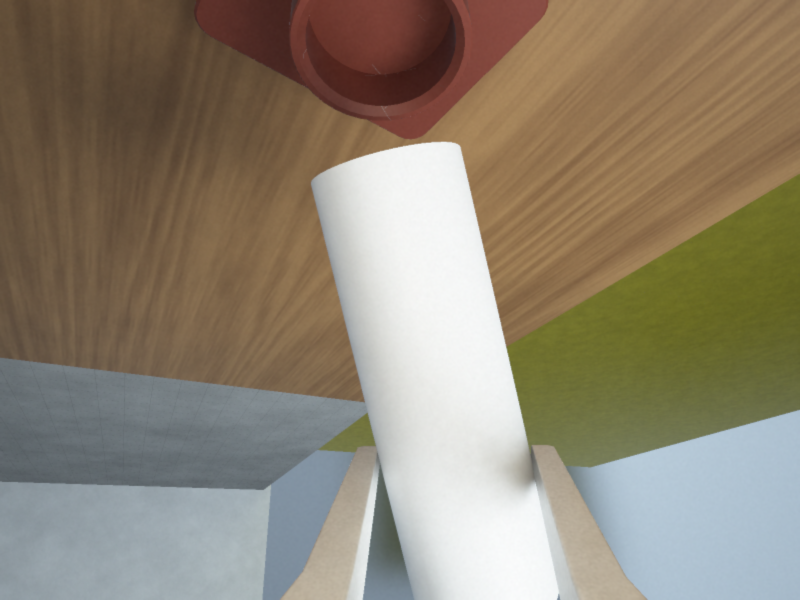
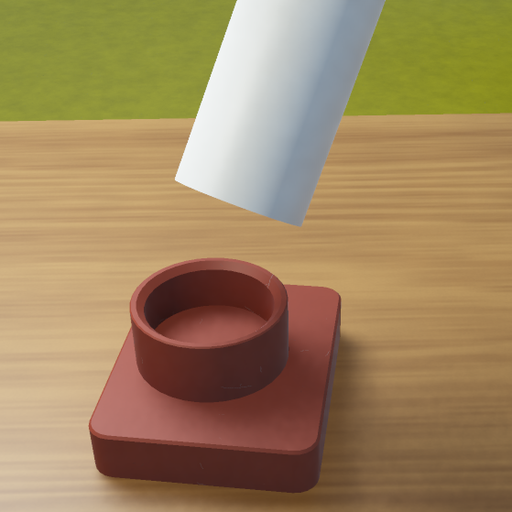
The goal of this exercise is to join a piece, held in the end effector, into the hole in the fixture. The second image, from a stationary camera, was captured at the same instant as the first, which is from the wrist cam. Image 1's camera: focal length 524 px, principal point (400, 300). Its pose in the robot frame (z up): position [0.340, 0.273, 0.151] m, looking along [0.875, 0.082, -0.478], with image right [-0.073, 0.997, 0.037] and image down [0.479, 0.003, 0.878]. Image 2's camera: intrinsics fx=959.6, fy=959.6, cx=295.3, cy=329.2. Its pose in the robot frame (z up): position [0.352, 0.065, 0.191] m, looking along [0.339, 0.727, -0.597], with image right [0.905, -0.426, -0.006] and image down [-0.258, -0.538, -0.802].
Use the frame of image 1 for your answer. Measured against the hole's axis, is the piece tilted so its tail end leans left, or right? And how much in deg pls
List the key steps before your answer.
Tip at (385, 167)
50 mm back along its center line: (433, 368)
If it were straight, that would be at (391, 362)
The difference has a component of 46.4 px right
At about 4.54 px/mm, that's 46.4 / 4.54 = 10.2 mm
Its tail end leans asin(10.2 / 50) = 12° that way, so its tip points left
Final answer: 12 degrees right
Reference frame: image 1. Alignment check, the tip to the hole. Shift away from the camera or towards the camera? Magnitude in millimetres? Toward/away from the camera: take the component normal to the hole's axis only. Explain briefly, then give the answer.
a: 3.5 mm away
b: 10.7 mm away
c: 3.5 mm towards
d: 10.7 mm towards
Image 1: tip at (385, 167), hole at (381, 51)
Image 2: tip at (238, 202), hole at (209, 299)
Let g be the gap along the axis, d the offset away from image 1's camera, and s the offset to the right in image 1
s ≈ 0.1 mm
In image 1 it looks 25.2 mm out along the axis: 0.59 g + 0.81 d = 25.2
In image 2 it looks 9.8 mm across the axis (right is positive): 0.92 d - 0.39 s = 9.8
Solving: g = 28.0 mm, d = 10.7 mm
Final answer: d
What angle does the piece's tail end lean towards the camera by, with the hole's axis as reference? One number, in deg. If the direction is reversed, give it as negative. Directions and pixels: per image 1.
-32
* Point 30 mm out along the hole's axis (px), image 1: (384, 139)
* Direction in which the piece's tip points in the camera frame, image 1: [-0.23, -0.97, -0.07]
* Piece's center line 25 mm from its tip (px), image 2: (270, 114)
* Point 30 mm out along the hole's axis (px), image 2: (202, 206)
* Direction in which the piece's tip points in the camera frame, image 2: [-0.35, 0.93, 0.15]
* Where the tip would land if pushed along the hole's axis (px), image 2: (242, 288)
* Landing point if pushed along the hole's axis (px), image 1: (383, 87)
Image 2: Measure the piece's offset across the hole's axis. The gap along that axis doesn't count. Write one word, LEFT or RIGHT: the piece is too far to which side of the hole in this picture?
RIGHT
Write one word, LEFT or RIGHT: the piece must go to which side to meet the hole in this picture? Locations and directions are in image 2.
LEFT
